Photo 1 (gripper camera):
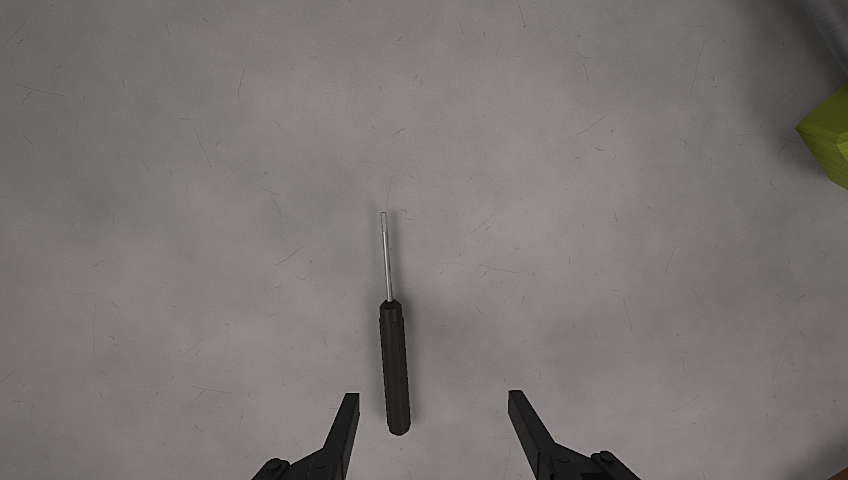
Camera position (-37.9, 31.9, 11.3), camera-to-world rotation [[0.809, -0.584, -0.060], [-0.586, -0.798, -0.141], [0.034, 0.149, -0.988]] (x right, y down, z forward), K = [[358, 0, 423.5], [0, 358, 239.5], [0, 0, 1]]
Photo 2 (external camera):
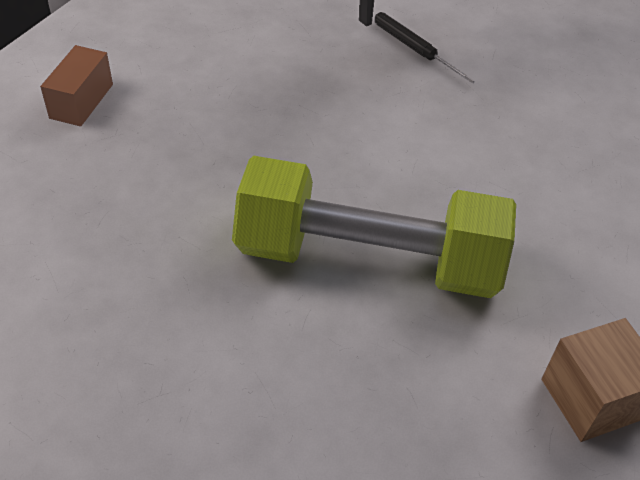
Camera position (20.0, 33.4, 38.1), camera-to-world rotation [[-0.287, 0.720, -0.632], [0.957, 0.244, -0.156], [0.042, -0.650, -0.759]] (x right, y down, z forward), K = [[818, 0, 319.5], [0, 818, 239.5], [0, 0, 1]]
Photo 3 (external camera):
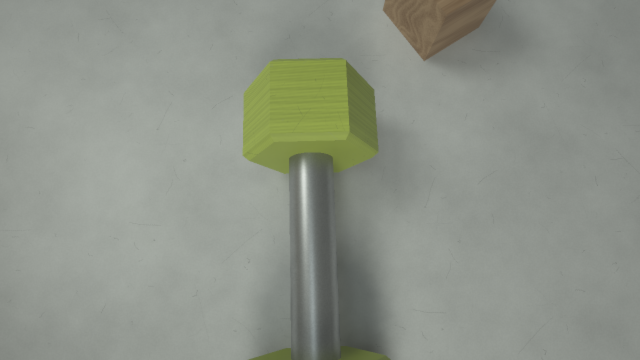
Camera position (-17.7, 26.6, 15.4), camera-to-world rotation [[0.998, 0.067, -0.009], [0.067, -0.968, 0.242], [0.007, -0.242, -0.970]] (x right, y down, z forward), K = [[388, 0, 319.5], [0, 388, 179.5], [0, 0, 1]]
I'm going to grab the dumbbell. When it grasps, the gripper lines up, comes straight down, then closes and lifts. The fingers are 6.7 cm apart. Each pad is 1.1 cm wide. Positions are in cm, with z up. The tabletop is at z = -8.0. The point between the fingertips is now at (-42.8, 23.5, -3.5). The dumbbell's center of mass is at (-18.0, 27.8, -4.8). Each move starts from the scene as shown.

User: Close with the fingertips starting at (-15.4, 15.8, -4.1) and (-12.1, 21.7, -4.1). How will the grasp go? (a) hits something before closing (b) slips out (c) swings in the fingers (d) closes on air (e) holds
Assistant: b

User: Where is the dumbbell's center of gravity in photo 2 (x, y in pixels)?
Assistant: (373, 227)

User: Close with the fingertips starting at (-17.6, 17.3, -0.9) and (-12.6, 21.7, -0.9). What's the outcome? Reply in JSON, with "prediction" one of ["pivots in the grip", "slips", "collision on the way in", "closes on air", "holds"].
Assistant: {"prediction": "closes on air"}
